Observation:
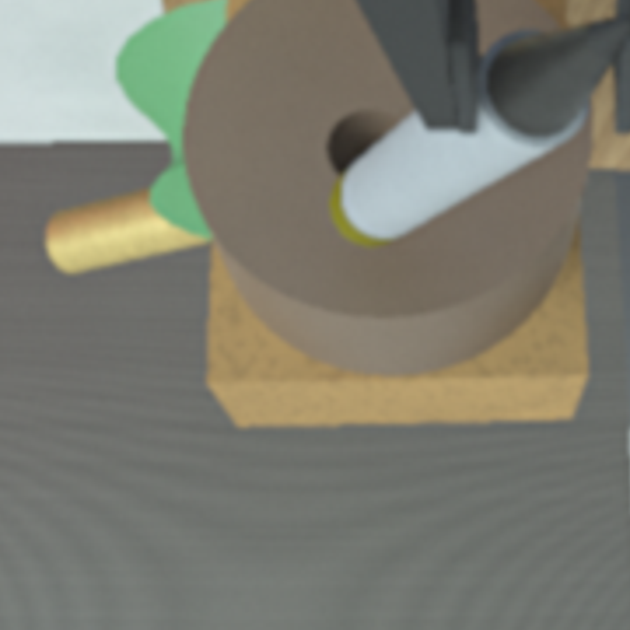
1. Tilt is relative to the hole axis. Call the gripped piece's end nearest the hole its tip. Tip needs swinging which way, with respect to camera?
Toward the camera.
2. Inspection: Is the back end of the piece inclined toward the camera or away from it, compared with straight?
The back end is inclined 14° toward the camera.
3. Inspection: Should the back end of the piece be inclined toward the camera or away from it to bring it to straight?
The back end should be inclined 14° away from the camera.
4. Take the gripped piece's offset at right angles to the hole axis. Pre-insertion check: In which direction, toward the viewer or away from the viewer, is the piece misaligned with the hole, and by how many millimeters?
Toward the viewer, 17 mm
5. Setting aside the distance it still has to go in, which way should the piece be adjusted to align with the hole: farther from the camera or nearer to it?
Farther
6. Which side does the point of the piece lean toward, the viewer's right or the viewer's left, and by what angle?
The viewer's left, 16°
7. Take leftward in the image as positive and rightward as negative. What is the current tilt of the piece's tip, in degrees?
16°
